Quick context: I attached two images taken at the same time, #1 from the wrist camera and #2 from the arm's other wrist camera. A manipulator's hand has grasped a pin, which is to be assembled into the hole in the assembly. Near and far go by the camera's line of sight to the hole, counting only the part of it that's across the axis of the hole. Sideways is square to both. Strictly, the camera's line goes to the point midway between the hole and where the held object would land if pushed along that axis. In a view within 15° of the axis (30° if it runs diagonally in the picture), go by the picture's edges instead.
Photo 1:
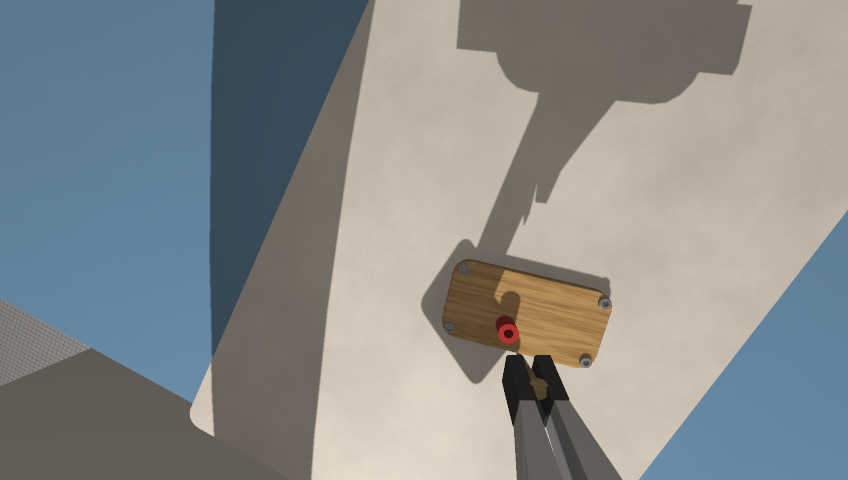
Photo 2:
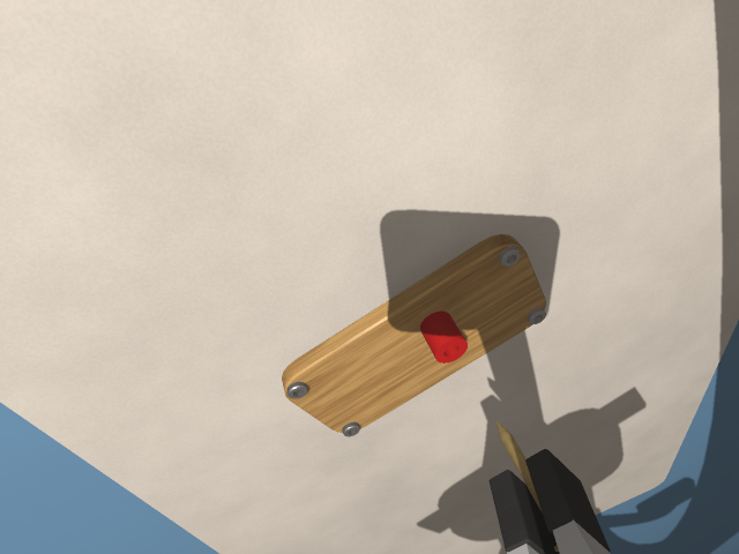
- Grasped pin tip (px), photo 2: (497, 421)
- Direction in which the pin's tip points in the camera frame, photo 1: [0.06, -0.04, 1.00]
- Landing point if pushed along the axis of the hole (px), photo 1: (507, 329)
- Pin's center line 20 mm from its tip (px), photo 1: (528, 373)
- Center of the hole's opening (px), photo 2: (451, 351)
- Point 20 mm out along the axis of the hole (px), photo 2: (482, 404)
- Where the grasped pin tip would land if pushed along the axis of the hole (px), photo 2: (456, 352)
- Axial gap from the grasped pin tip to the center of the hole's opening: 25 mm
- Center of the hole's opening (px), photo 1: (508, 333)
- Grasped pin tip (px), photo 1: (517, 353)
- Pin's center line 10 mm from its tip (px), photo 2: (516, 455)
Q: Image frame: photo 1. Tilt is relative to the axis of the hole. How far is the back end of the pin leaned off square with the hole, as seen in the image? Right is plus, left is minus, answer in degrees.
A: 4.1°
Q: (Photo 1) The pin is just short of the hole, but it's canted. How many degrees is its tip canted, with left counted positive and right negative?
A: +4.1°
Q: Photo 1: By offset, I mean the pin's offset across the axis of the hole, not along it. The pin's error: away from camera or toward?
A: Toward the camera.
